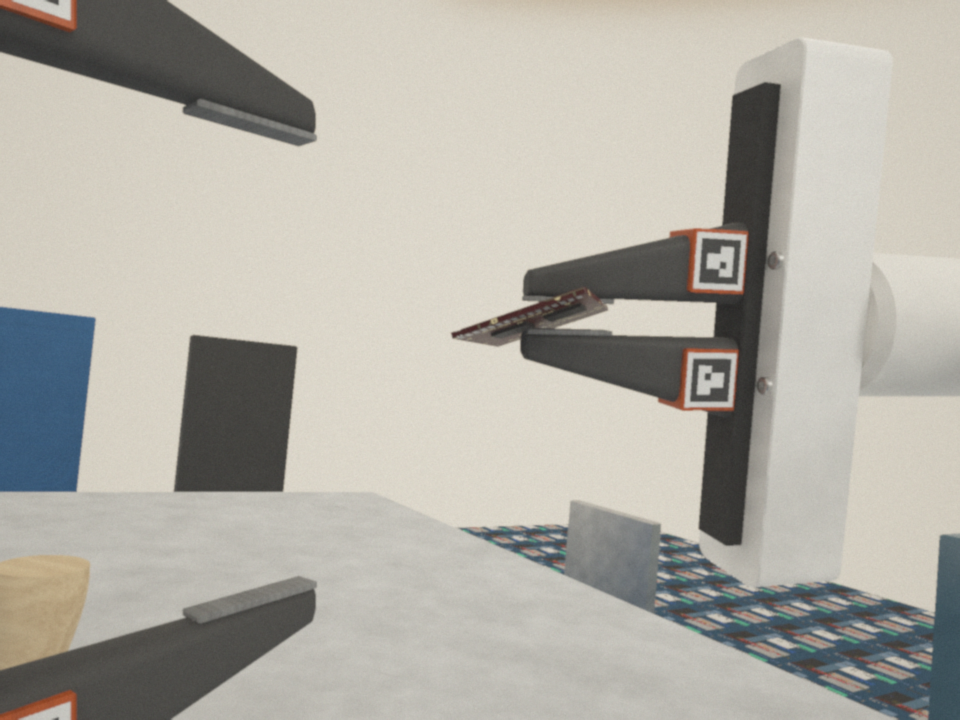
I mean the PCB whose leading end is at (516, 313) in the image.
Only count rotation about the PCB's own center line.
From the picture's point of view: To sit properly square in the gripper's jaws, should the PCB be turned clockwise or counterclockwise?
clockwise
